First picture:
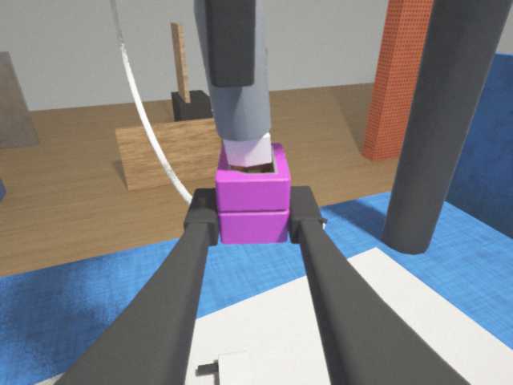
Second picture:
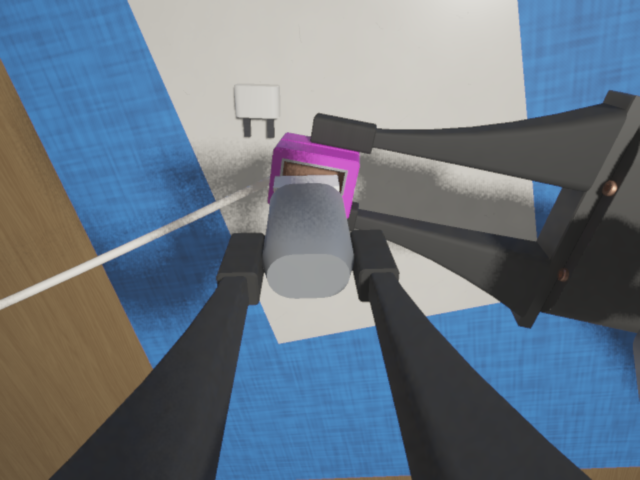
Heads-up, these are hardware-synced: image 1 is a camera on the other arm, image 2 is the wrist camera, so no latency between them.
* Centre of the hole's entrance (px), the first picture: (252, 159)
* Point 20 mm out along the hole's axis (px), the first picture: (250, 95)
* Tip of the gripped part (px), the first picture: (245, 149)
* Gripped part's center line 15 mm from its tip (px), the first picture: (239, 105)
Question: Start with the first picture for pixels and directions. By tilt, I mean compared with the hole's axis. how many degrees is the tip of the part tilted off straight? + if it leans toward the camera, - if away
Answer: -8°
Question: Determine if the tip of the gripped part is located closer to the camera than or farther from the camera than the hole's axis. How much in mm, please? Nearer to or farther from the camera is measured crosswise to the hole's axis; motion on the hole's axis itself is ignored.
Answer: Farther, 1 mm
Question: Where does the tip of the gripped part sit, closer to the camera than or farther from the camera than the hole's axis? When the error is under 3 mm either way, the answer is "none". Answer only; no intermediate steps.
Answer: none
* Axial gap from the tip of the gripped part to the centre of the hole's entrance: 3 mm
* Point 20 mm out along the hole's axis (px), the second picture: (304, 207)
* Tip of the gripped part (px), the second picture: (306, 192)
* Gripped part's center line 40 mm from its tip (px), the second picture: (308, 263)
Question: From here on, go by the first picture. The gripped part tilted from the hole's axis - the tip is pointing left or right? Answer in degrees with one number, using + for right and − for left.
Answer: +5
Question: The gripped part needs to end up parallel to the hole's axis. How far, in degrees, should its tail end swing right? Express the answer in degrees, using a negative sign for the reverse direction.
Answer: +5
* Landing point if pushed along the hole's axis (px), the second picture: (307, 189)
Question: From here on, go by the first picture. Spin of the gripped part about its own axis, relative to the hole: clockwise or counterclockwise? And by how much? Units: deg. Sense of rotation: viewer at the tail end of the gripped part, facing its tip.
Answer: Counterclockwise, 9°
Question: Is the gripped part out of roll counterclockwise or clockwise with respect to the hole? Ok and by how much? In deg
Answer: Counterclockwise, 9°
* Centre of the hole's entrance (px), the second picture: (311, 184)
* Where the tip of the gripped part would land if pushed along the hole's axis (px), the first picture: (245, 157)
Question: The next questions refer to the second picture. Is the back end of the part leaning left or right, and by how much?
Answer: Right, 9°
